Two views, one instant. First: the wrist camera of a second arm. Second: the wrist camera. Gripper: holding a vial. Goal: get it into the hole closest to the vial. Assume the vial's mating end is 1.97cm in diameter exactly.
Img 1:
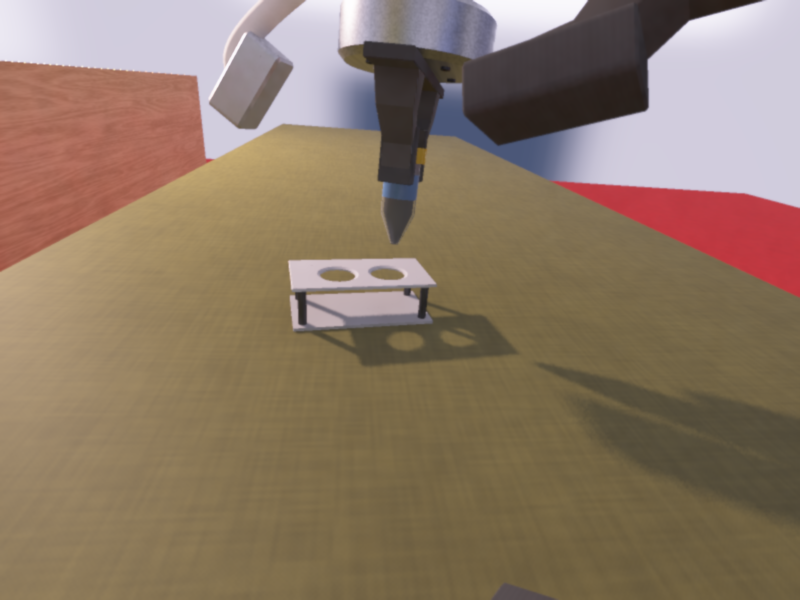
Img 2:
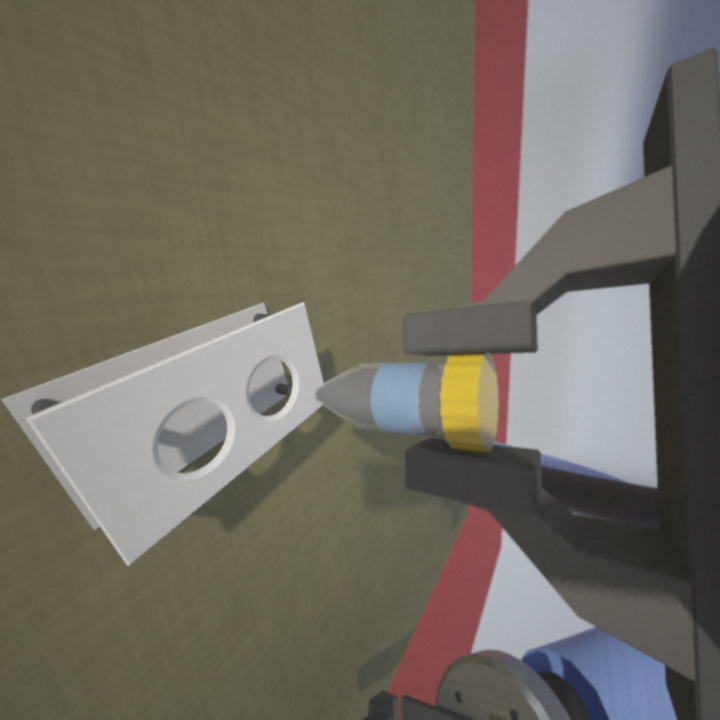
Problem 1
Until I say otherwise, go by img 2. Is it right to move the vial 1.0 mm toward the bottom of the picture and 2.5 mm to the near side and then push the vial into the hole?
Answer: Not yet. Tilt the vial's back end 7° toward the bottom of the picture, pivoting on its tip. Then make that move, and guide it straight in.
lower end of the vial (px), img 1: (394, 243)
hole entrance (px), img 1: (387, 272)
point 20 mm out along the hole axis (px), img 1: (390, 241)
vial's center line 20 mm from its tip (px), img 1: (398, 209)
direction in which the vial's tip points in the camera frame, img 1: [-0.11, 0.94, 0.33]
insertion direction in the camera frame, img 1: [-0.08, 0.90, 0.43]
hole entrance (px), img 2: (274, 388)
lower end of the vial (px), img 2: (318, 394)
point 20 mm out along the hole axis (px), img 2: (316, 396)
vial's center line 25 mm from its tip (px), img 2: (383, 396)
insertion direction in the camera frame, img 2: [-0.83, -0.09, 0.55]
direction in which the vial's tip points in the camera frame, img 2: [-0.84, 0.03, 0.54]
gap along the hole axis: 18.6 mm
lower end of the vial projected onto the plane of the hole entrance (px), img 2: (280, 386)
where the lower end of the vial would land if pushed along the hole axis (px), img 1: (392, 272)
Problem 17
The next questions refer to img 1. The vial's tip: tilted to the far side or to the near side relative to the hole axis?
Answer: near side
